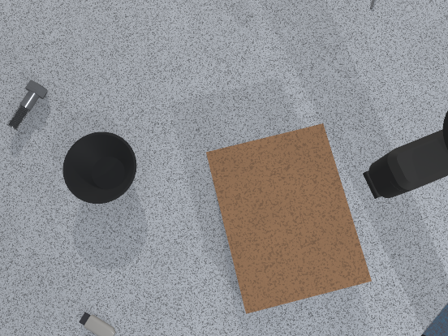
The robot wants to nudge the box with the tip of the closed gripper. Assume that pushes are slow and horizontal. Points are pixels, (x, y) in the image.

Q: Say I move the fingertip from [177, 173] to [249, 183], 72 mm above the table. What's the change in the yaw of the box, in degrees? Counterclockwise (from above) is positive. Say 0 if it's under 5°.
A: -14
